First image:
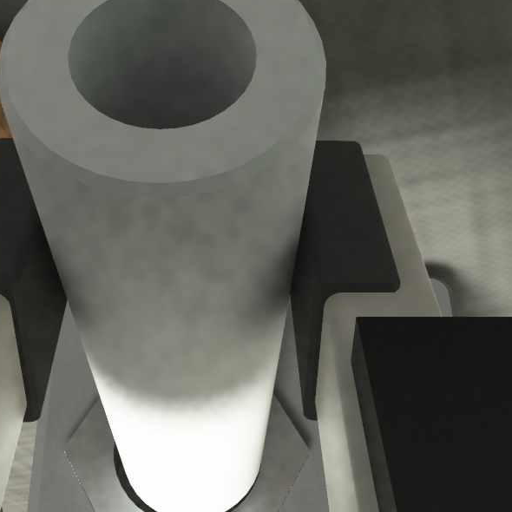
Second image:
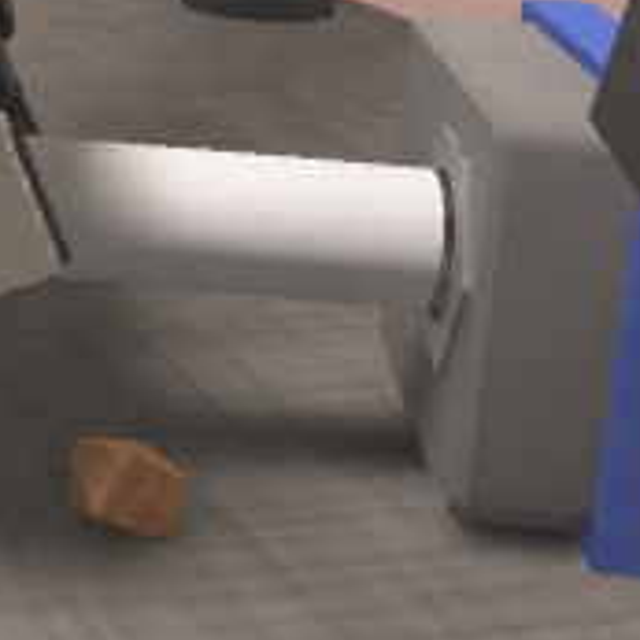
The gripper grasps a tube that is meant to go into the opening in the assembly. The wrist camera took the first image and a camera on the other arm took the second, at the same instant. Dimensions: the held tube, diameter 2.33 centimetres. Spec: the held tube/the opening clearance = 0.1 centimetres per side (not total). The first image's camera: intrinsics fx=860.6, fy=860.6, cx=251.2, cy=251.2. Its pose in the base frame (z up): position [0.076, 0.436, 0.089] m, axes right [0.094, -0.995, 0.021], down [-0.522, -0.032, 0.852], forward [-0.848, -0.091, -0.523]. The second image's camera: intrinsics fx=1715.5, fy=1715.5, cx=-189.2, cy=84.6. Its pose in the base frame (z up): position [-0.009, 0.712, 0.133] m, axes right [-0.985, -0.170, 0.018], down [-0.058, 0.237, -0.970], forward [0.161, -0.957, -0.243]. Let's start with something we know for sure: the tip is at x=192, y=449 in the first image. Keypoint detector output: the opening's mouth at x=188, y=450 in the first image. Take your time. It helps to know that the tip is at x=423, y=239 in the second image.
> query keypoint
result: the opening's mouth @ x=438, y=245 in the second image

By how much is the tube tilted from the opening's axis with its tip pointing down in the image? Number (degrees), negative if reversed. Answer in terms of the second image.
+1
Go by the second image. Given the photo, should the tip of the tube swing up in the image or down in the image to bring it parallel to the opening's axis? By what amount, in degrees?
up, 1°
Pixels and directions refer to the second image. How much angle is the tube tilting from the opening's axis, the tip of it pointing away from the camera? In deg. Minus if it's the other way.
+4
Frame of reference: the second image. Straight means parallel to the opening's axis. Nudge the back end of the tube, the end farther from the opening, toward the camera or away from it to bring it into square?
Away from it
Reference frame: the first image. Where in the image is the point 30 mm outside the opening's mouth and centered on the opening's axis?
x=195, y=380
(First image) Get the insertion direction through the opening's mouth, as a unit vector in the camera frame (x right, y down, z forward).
[-0.09, 0.52, 0.85]
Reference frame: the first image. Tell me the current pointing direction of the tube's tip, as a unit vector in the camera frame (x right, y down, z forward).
[-0.04, 0.49, 0.87]
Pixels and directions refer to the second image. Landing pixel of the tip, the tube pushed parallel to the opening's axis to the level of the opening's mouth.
x=438, y=240
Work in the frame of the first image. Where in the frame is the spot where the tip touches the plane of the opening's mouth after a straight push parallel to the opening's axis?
x=192, y=453
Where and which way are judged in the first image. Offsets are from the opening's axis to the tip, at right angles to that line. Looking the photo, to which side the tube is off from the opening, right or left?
Right
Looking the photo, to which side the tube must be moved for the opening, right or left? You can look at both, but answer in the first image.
Left
